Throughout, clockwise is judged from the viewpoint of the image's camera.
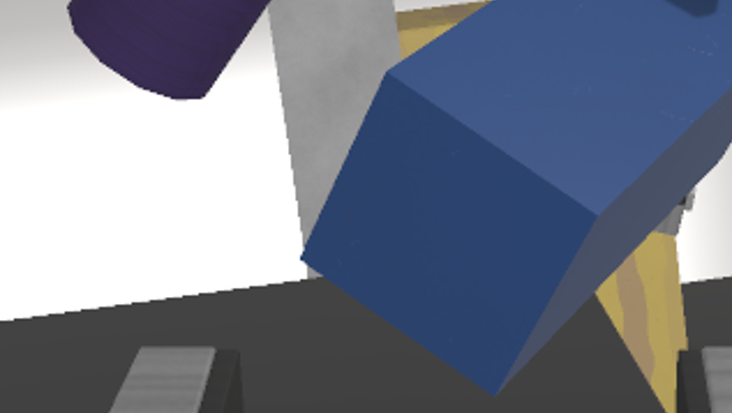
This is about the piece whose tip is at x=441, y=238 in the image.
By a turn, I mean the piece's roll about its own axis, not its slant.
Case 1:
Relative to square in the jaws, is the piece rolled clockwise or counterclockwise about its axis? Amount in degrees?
16 degrees clockwise
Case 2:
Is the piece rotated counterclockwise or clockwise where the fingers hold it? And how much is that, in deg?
16 degrees clockwise
